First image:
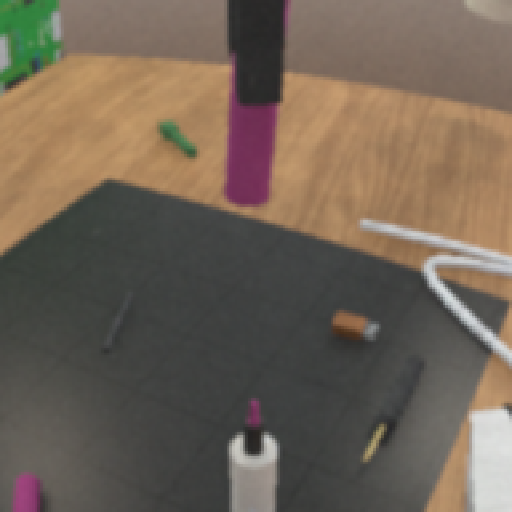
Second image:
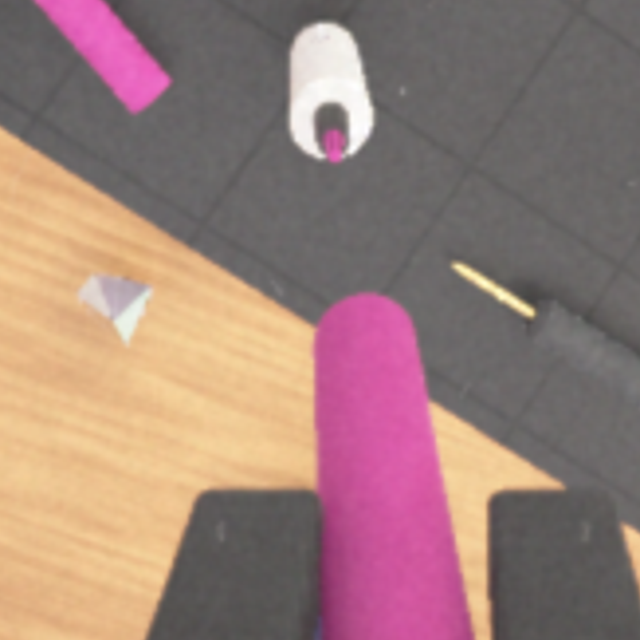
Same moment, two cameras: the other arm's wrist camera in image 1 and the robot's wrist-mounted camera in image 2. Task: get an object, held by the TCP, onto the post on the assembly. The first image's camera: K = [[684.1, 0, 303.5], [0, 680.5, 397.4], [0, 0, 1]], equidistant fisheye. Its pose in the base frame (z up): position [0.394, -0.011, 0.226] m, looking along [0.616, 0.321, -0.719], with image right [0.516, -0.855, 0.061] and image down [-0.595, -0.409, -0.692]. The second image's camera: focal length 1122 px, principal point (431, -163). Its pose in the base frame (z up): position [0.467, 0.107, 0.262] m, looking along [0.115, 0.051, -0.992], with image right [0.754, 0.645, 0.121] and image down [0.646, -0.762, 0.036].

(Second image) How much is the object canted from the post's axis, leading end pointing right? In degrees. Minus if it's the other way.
0
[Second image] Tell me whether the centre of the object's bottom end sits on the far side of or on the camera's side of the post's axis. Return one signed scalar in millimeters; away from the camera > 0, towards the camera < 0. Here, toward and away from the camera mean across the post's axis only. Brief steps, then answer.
The second image: leading end at (364, 342), post at (335, 156)
The first image: leading end at (246, 196), post at (254, 402)
Let g be the gap along the axis, d the offset away from the second image's camera, and s the offset to the right in the second image
s ≈ 0.9 mm
In the second image it looks 18.8 mm out along the axis: 0.31 g + 0.95 d - 0.01 s = 18.8
In the first image it looks 47.7 mm out along the axis: 0.69 g + 0.17 d + 0.71 s = 47.7
Solving: g = 68.9 mm, d = -2.7 mm
Final answer: -2.7
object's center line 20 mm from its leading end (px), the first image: (252, 118)
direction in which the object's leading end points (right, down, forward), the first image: [-0.11, 0.69, 0.71]
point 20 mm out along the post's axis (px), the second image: (339, 199)
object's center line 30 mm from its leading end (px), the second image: (387, 548)
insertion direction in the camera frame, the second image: [-0.12, -0.04, 0.99]
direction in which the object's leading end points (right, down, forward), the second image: [-0.12, -0.08, 0.99]
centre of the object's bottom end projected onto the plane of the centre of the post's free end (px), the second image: (338, 140)
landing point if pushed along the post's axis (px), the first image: (245, 401)
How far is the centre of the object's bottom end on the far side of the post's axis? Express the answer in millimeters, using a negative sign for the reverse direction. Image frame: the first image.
0.3
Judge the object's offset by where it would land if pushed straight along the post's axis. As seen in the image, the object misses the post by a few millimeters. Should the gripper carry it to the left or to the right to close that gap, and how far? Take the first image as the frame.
To the right, 2.7 mm
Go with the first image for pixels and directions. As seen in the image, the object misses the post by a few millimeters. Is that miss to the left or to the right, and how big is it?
To the left, 2.7 mm
